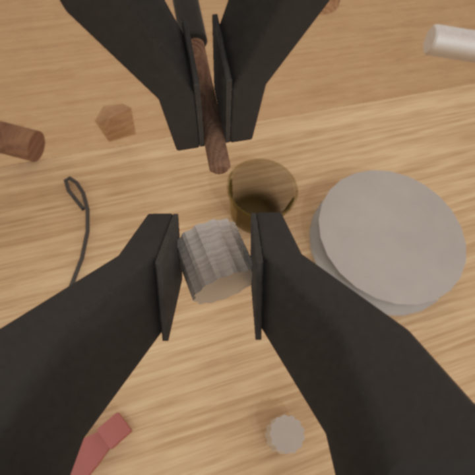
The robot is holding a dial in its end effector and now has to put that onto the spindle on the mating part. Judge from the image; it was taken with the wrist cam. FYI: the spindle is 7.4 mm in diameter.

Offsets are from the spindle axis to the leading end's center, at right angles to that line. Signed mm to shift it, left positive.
-9.2 mm
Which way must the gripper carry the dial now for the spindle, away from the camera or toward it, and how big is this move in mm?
Toward the camera, 1.5 mm.
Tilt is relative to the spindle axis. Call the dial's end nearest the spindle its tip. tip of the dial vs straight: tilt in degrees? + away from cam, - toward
+4°
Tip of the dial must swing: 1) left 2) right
2
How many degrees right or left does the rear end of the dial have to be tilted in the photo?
11° left.
